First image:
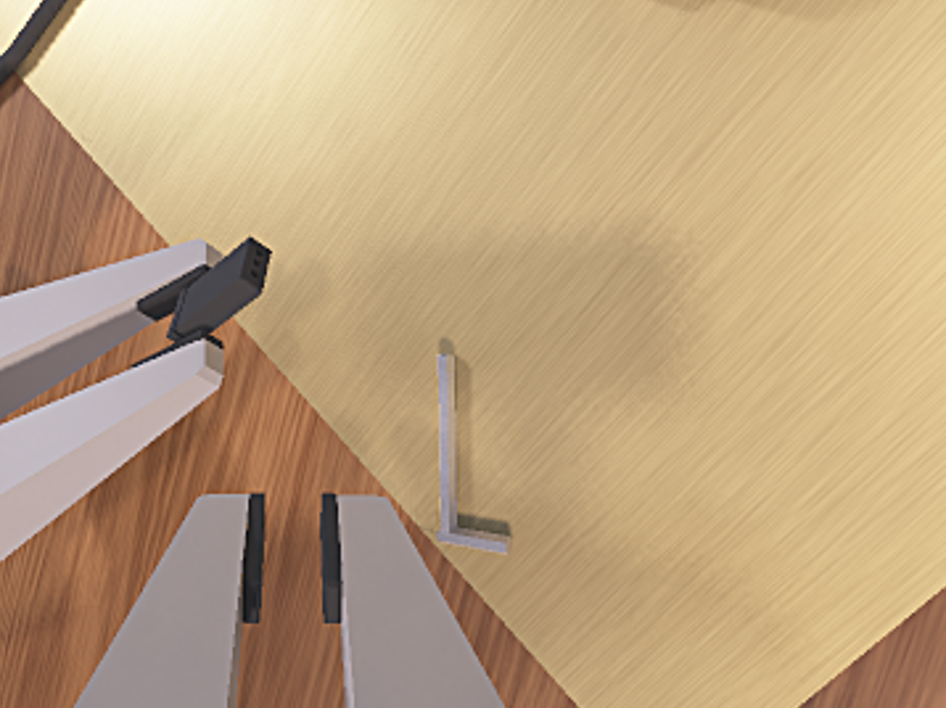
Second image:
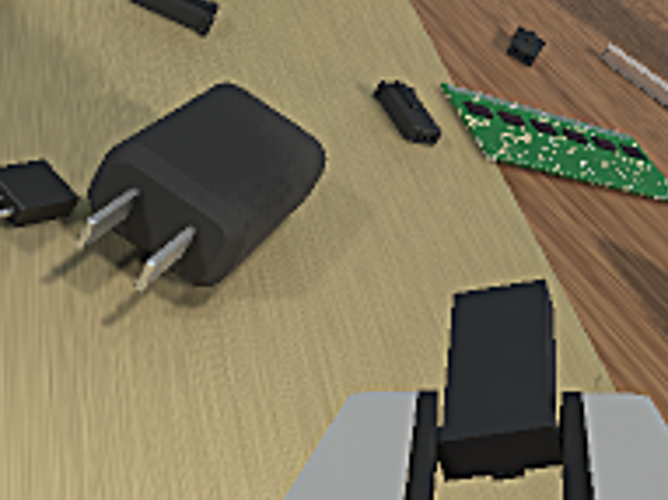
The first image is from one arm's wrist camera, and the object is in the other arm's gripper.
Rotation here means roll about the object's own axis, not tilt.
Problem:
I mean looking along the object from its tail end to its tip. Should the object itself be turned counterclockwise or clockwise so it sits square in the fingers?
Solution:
Clockwise

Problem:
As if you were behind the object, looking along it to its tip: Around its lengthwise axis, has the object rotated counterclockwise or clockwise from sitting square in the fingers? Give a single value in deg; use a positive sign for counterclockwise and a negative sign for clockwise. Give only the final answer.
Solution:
13

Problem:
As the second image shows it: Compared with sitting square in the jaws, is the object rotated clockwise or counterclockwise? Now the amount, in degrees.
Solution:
13 deg counterclockwise

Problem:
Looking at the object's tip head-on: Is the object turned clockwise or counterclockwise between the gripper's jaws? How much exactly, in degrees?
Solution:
13 deg clockwise
